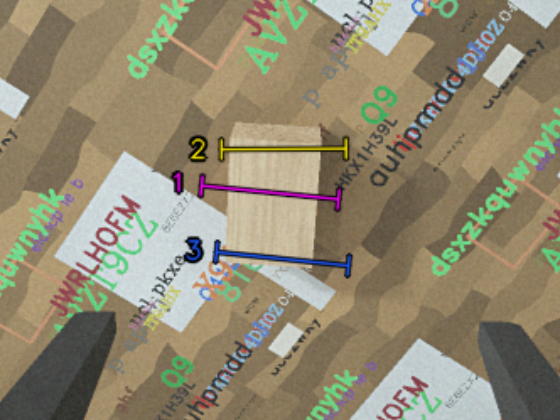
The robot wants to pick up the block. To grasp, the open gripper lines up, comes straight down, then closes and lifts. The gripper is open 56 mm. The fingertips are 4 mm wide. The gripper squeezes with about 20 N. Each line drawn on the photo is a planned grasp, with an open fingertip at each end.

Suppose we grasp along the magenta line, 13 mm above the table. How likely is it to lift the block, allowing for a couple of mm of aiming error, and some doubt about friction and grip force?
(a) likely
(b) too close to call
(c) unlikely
a
